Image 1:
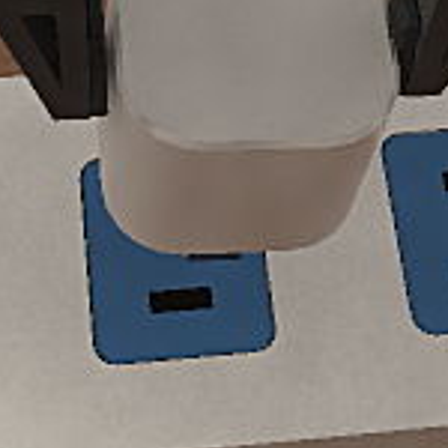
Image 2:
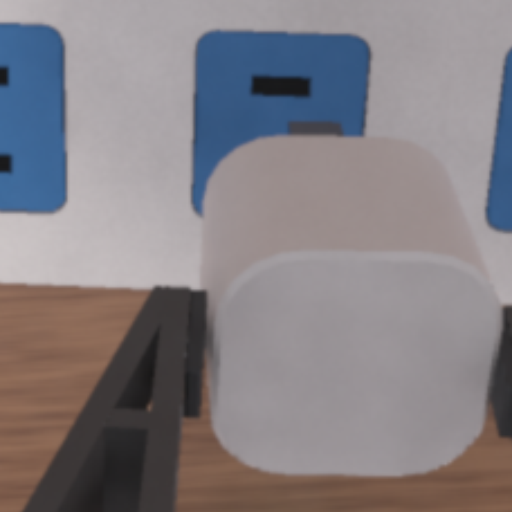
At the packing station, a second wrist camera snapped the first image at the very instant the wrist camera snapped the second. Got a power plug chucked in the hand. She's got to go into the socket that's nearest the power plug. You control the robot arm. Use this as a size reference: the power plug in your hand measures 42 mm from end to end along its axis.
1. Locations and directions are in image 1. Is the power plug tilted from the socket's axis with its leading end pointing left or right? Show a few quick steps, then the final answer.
Leading end at (207, 206)
30 mm back along its center line: (239, 83)
If it were straight, that would be at (216, 84)
The difference has a component of 22.6 px right
At about 9.58 px/mm, that's 22.6 / 9.58 = 2.4 mm
Its back end leans asin(2.4 / 30) = 5° that way, so its leading end points left
Final answer: Left

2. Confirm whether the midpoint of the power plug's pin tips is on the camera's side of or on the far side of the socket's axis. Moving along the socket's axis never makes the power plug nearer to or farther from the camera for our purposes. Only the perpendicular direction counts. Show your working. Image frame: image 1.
Image 1: leading end at (207, 206), socket at (175, 252)
Image 2: leading end at (309, 172), socket at (278, 131)
Let g be the gap along the axis, d the offset away from image 1's camera, and s the offset to the right in image 1
s ≈ 3.5 mm
In image 1 it looks 5.5 mm out along the axis: 0.4 g + 0.92 d - 0.02 s = 5.5
In image 2 it looks 5.1 mm out along the axis: 0.44 g - 0.88 d + 0.2 s = 5.1
Solving: g = 11.8 mm, d = 0.9 mm
Final answer: Far side

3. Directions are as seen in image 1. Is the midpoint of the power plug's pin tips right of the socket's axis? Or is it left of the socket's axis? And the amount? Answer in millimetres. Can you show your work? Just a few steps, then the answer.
Leading end at (207, 206), socket at (175, 252)
Gap along the axis ≈ 12.0 mm
Pushed straight in, it lands at (204, 246)
Its miss has a component of 28.4 px right
Scale that way ≈ 8.03 px/mm
Offset = 28.4 / 8.03 = 3.5 mm
Final answer: Right, 3.5 mm

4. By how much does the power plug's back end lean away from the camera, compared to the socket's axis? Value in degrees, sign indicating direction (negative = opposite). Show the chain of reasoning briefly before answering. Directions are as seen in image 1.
Leading end at (207, 206)
30 mm back along its center line: (239, 83)
If it were straight, that would be at (216, 84)
The difference has a component of 2.3 px away from the camera
At about 8.39 px/mm, that's 2.3 / 8.39 = 0.3 mm
Its back end leans asin(0.3 / 30) = 1° that way, so its leading end points towards the camera
Final answer: 1

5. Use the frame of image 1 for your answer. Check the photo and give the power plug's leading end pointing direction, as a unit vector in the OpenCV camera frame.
[-0.10, 0.54, 0.84]

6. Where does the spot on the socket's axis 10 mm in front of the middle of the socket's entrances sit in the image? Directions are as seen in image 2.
(279, 166)

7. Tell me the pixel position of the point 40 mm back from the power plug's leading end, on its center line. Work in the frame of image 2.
(352, 360)

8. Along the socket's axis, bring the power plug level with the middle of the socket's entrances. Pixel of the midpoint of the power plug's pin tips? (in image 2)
(306, 129)

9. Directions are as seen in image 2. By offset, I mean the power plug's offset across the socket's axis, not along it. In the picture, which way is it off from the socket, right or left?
right
